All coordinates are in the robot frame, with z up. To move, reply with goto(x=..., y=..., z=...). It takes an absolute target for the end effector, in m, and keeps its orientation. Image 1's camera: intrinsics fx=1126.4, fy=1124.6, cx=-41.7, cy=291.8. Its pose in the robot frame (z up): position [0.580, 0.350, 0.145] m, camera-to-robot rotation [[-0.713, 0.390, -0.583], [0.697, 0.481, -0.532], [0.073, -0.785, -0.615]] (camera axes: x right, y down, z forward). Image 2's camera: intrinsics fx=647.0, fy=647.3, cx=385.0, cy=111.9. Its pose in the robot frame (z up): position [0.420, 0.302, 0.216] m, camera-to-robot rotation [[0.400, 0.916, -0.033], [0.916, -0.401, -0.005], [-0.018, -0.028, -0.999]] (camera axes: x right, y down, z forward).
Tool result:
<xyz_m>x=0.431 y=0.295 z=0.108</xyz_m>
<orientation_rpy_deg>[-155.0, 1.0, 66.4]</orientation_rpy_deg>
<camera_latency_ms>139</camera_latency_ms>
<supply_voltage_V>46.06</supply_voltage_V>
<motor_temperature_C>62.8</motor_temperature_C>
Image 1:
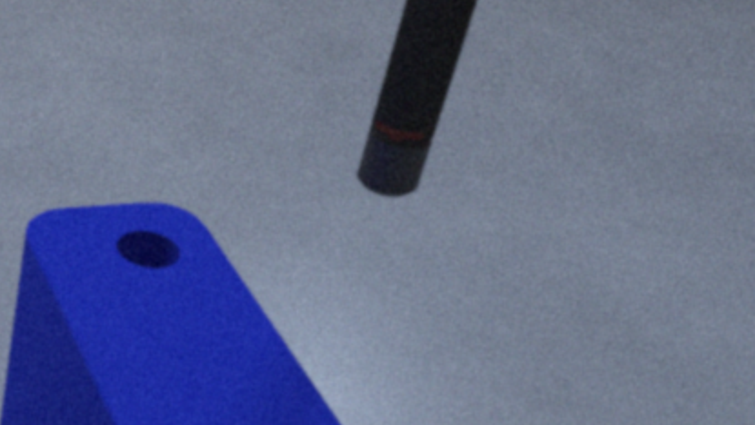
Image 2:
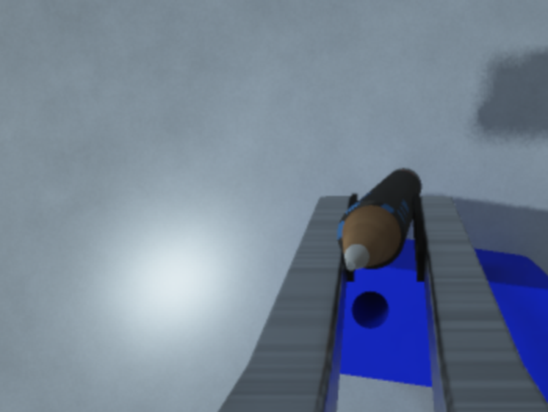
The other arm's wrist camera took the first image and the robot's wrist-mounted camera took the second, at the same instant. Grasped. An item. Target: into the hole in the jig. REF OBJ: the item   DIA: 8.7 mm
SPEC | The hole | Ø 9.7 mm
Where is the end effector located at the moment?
x=0.431 y=0.295 z=0.108
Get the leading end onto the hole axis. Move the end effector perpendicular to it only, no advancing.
goto(x=0.458, y=0.274, z=0.108)
